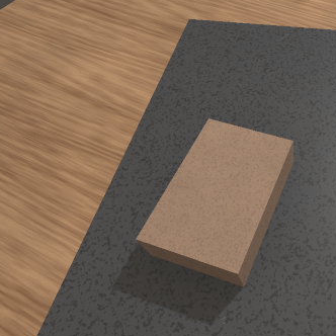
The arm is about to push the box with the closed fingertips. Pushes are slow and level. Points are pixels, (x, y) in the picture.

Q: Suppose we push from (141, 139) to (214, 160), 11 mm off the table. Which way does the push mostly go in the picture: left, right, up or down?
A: right

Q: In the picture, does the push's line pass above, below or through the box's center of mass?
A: Above it

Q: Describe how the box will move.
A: It slides, and turns clockwise by about 25° (seen from above).
